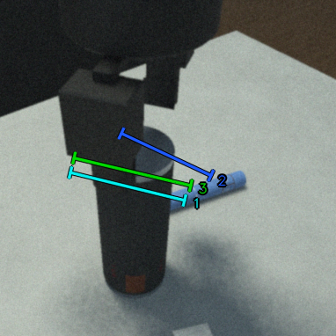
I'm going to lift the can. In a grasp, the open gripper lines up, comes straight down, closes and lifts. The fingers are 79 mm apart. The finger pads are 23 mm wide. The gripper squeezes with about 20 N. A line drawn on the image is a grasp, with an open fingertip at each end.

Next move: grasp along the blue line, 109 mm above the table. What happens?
It slips out as the fingers close.
